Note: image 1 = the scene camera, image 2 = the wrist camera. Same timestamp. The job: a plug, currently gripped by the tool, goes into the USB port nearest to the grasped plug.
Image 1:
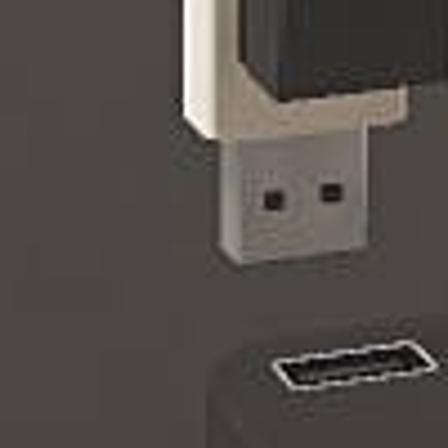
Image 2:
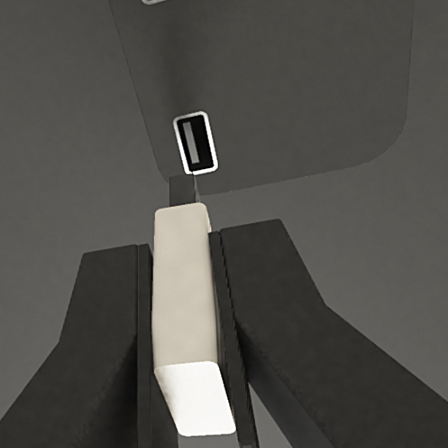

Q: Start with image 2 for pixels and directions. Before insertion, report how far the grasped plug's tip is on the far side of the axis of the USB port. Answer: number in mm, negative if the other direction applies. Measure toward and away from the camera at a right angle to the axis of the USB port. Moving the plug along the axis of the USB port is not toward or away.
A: 4.9
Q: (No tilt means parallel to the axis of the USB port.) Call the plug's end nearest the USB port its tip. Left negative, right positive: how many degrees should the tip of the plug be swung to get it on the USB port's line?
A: -2°
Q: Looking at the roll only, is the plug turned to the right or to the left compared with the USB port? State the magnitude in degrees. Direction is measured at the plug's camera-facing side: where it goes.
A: 0 deg
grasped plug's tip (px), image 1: (294, 250)
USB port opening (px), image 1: (354, 366)
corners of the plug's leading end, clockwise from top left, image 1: (221, 250), (349, 234), (367, 250), (237, 267)
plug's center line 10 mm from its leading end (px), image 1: (294, 142)
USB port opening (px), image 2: (195, 144)
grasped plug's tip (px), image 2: (187, 198)
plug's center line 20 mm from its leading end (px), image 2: (191, 280)
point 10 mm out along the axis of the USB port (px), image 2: (200, 174)
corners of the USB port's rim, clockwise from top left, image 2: (175, 119), (203, 113), (215, 167), (189, 172)
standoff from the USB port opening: 10.3 mm
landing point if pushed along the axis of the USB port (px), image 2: (184, 166)
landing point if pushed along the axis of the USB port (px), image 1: (292, 358)
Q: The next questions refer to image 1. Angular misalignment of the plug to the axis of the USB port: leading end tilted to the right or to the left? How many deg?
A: 1 deg right
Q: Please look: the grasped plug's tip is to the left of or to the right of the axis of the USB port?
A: left
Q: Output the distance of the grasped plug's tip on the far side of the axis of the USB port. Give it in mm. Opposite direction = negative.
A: 1.5
